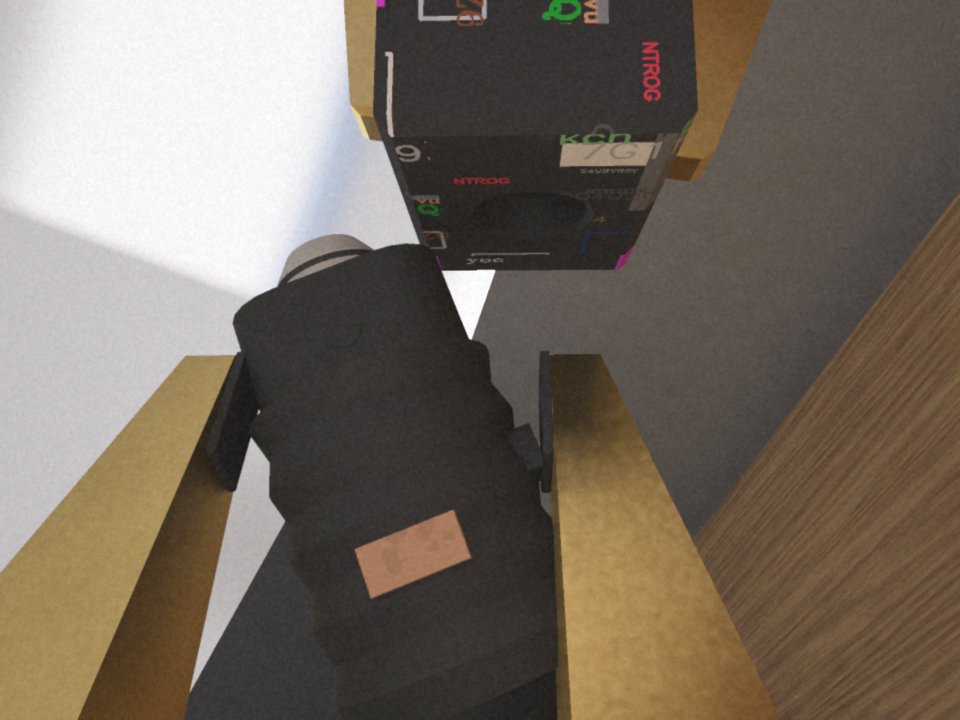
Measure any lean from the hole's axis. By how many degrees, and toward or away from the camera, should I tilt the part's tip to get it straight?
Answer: 8.5 degrees, toward the camera.
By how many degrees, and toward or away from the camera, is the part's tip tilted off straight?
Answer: 8.5 degrees, away from the camera.
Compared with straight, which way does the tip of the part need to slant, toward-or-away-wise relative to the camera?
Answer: Toward the camera
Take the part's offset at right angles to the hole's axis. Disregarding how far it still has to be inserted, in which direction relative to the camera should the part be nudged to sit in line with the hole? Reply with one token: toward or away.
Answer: toward
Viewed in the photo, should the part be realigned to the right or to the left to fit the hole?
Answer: Right
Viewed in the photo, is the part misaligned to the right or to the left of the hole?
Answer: Left
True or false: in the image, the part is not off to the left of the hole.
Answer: False
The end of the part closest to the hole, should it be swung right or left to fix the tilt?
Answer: It should be swung right.
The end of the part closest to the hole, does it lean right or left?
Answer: It leans left.
